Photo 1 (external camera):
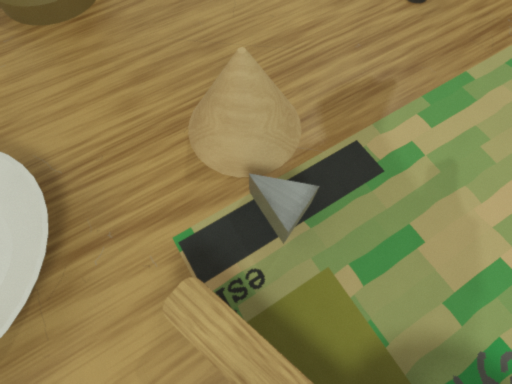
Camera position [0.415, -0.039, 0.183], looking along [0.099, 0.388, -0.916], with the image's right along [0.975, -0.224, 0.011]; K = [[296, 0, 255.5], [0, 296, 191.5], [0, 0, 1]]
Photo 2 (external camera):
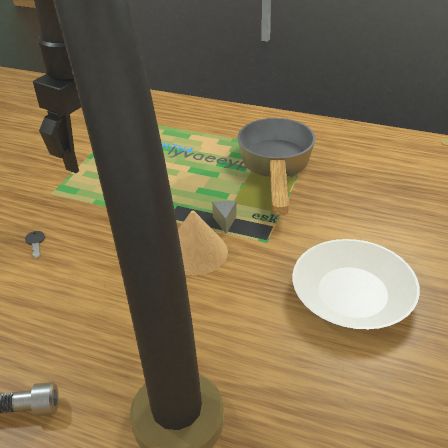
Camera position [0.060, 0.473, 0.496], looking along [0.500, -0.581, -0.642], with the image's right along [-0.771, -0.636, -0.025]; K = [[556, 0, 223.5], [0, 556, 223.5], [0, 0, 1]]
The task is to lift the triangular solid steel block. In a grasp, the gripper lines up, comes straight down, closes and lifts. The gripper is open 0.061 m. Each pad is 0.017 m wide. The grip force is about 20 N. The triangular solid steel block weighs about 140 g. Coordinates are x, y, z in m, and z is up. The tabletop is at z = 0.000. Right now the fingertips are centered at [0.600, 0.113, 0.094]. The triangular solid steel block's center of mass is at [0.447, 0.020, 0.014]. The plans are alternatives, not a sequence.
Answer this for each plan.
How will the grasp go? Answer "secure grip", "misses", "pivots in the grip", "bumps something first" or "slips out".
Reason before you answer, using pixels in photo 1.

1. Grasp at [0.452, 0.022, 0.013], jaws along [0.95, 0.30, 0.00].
Open fingertips: [247, 226] and [329, 179]
Their height above the table: 0.013 m
Way in: clear.
The fingers overlap it by 0.015 m from their tips.
Width at the pads: 0.030 m
Once gripped, the pads press on it head-on.
Weight: about 140 g
Center of mass: [282, 205], 0.004 m horizontally from the middle of where it's gripped
The pads can hold that.
Answer: secure grip

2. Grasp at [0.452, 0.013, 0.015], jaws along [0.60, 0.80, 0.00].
Open fingertips: [273, 260] and [310, 172]
Their height above the table: 0.015 m
Way in: clear.
The fingers overlap it by 0.012 m from their tips.
Width at the pads: 0.032 m
Once gripped, the pads press on it head-on.
Weight: about 140 g
Center of mass: [282, 205], 0.009 m horizontally from the middle of where it's gripped
The pads can hold that.
Answer: secure grip

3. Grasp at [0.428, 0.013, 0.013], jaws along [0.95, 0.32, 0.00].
Open fingertips: [209, 249] and [296, 198]
Their height above the table: 0.013 m
Way in: a finger hits the triangular solid steel block at [294, 182].
Answer: bumps something first

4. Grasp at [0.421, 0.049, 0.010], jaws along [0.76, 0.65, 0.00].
Open fingertips: [201, 210] and [260, 143]
Their height above the table: 0.010 m
Way in: a finger hits the cone at [255, 92].
Answer: bumps something first

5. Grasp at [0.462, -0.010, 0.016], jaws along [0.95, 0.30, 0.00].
Open fingertips: [276, 273] and [363, 219]
Their height above the table: 0.016 m
Way in: clear.
Between the pads: nothing. They close 0.006 m to the side of it.
Answer: misses
